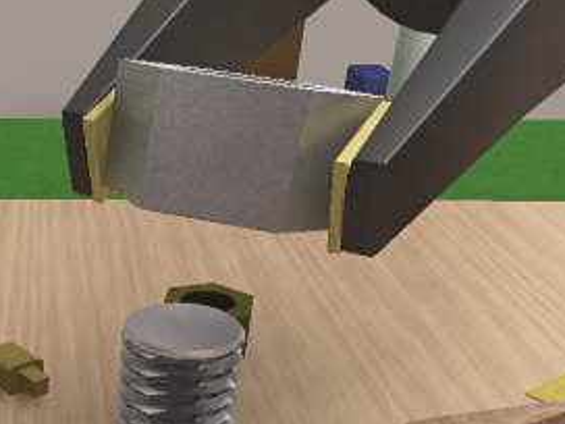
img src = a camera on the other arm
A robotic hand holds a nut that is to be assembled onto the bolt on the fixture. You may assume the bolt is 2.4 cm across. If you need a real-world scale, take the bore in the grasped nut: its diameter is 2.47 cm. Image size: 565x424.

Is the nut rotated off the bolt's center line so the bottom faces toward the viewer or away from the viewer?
toward

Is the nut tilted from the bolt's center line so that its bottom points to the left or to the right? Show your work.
Bottom at (223, 206)
20 mm back along its center line: (249, 80)
If it were straight, that would be at (238, 81)
The difference has a component of 11.9 px to the right
At about 6.28 px/mm, that's 11.9 / 6.28 = 1.9 mm
Its top leans asin(1.9 / 20) = 5° that way, so its bottom points to the left
=> left

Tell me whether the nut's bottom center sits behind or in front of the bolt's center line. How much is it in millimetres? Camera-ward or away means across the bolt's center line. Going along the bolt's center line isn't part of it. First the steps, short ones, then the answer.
Bottom at (223, 206), bolt at (183, 325)
Gap along the axis ≈ 24.4 mm
Pushed straight on, it lands at (208, 336)
Its miss has a component of 8.4 px toward the viewer
Scale that way ≈ 2.23 px/mm
Offset = 8.4 / 2.23 = 3.8 mm
=> in front, 3.8 mm

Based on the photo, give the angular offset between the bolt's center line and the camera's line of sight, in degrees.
66 degrees

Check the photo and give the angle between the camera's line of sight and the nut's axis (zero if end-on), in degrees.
82 degrees
